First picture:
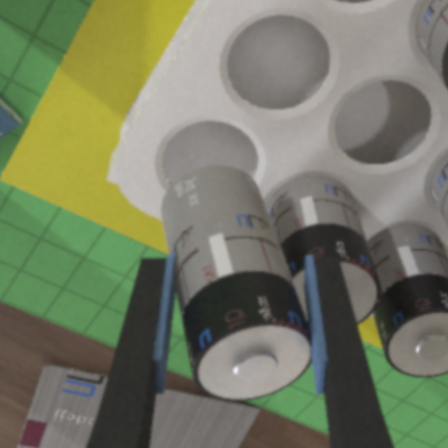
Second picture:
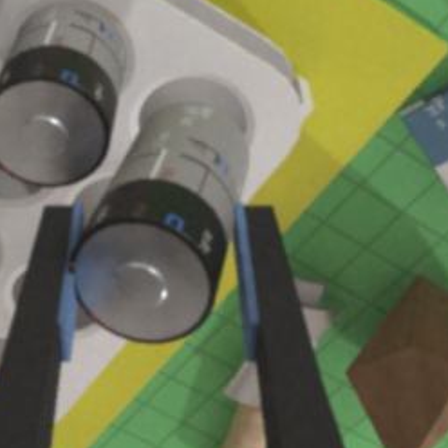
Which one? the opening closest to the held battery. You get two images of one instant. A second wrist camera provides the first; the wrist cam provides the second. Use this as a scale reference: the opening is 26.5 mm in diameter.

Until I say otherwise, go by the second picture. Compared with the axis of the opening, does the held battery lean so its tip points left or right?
right
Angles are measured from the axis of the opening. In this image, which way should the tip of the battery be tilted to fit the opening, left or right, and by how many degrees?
Left, 9 degrees
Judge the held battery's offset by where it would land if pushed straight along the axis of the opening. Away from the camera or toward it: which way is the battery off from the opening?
toward
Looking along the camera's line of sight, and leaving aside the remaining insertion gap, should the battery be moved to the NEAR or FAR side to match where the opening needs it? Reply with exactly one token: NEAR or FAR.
FAR
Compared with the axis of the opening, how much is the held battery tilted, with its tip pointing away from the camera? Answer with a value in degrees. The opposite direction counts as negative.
+6
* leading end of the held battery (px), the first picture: (211, 204)
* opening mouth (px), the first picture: (210, 164)
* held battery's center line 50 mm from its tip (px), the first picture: (255, 364)
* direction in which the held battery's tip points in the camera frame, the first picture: [-0.21, -0.62, 0.76]
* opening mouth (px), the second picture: (192, 127)
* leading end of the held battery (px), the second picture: (192, 154)
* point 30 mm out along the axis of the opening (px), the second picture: (190, 199)
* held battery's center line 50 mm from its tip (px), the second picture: (140, 283)
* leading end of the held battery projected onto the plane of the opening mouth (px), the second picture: (193, 119)
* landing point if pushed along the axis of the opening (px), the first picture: (210, 171)
